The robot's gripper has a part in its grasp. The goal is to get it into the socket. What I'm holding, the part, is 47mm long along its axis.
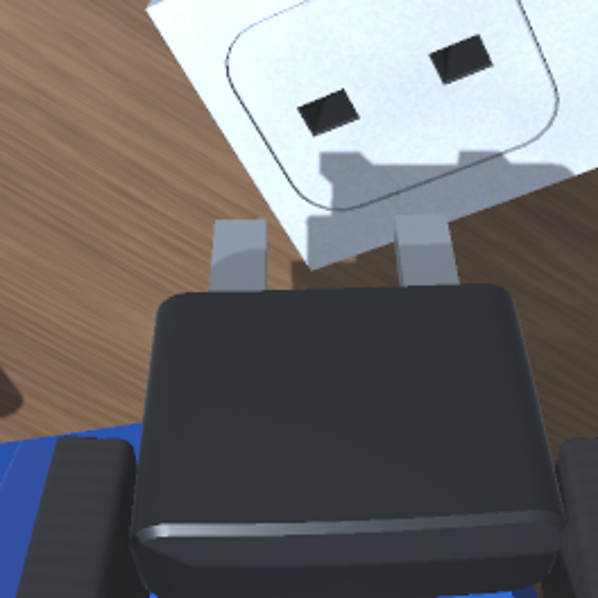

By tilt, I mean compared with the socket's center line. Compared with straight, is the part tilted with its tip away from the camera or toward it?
It's tilted with its tip toward the camera.
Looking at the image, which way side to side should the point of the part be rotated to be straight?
Right
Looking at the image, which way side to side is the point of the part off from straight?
Left
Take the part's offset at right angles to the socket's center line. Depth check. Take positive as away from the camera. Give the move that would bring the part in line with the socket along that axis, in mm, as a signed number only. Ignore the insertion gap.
-2.7
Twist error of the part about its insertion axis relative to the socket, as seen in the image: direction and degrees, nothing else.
clockwise 26°
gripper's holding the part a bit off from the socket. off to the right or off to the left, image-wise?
to the left
